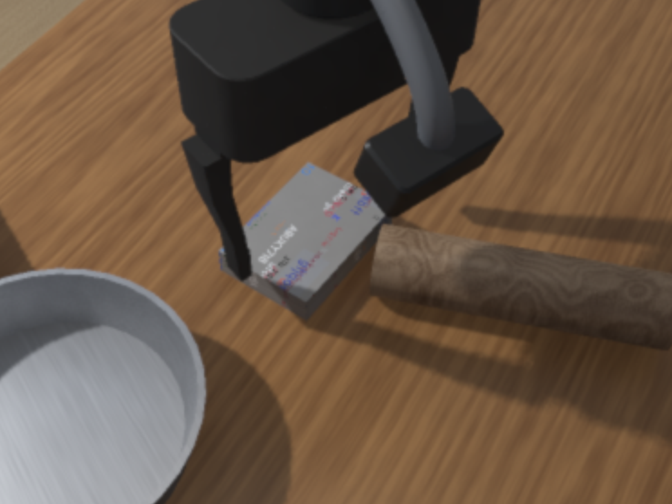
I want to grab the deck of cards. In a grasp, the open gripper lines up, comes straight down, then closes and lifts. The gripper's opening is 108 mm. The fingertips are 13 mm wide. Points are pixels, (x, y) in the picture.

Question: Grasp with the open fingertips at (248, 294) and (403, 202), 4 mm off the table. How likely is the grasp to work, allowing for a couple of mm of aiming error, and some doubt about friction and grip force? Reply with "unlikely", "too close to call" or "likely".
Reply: likely
